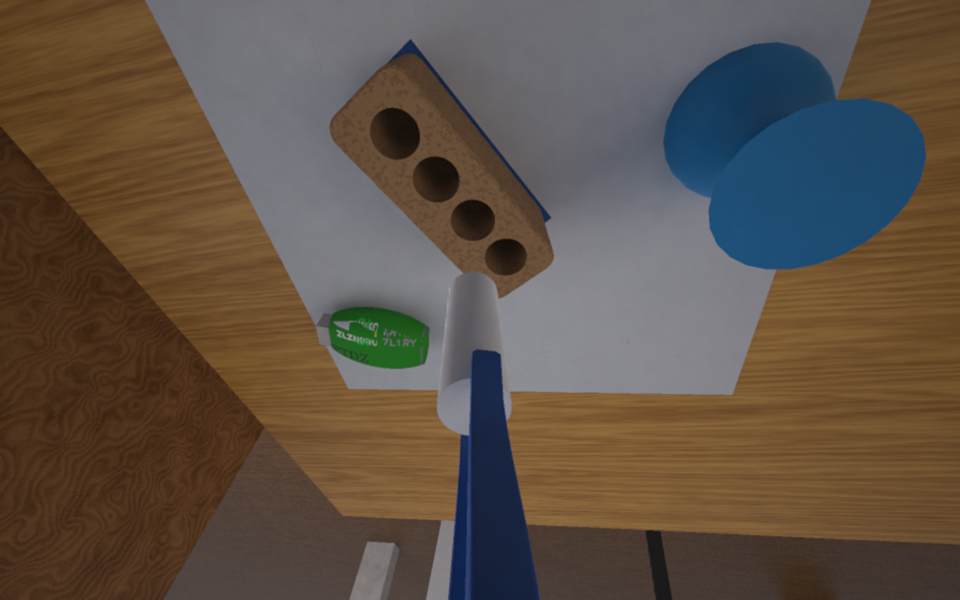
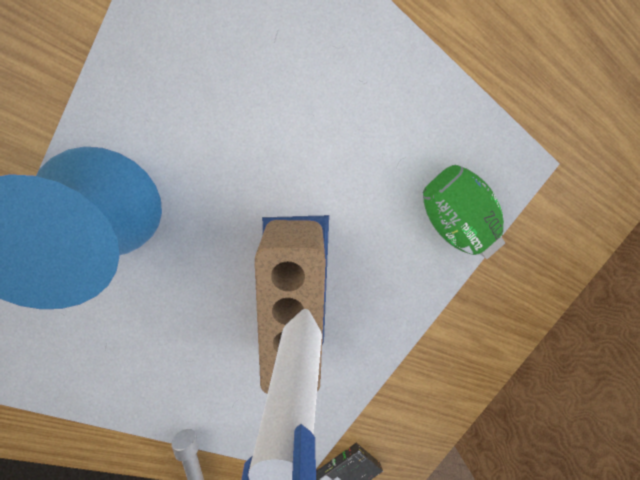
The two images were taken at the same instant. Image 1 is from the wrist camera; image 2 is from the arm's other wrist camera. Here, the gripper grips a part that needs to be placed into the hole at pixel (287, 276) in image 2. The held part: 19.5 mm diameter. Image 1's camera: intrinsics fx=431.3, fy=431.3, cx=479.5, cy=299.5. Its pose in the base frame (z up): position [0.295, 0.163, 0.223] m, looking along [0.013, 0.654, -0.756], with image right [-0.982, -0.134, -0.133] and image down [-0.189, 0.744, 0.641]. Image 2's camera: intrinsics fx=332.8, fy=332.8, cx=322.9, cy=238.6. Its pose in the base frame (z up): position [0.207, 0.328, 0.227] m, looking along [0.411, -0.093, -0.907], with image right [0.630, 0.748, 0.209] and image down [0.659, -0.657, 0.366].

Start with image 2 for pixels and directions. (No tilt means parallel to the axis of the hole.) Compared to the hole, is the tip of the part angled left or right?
Right.

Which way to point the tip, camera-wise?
Away from the camera.

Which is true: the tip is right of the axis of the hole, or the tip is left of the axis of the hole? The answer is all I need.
right

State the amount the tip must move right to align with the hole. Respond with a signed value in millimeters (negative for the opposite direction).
-11.4

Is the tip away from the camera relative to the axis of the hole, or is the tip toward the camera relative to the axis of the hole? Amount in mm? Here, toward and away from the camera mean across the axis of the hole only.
away, 10.6 mm

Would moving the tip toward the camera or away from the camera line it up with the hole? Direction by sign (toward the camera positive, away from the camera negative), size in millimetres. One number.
10.6
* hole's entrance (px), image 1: (505, 257)
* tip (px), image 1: (472, 275)
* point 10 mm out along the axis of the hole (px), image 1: (506, 268)
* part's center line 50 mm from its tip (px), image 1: (473, 338)
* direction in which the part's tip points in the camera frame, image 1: [-0.02, -0.46, 0.89]
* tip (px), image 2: (305, 312)
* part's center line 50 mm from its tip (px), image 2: (293, 389)
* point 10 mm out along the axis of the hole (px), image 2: (286, 285)
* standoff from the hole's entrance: 20.1 mm
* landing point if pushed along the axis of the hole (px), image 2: (305, 293)
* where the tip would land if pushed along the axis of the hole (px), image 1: (473, 254)

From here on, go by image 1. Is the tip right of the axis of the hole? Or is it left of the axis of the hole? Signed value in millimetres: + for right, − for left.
-15.3

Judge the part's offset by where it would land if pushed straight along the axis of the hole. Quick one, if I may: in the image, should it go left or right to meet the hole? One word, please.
right

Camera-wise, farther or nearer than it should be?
Nearer

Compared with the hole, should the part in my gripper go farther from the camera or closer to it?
It should go farther from the camera.
